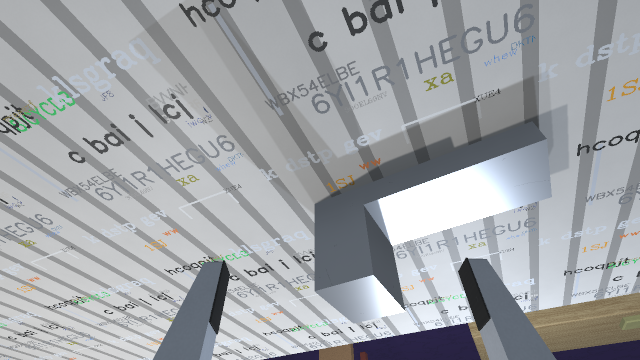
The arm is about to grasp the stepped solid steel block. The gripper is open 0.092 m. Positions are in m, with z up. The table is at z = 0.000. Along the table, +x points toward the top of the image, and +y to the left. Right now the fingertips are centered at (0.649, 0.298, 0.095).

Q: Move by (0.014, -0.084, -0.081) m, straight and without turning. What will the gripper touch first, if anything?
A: Nothing

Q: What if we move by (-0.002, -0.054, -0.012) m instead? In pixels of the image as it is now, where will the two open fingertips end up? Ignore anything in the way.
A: (361, 243) and (577, 241)

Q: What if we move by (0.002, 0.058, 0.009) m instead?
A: (63, 288) and (315, 285)
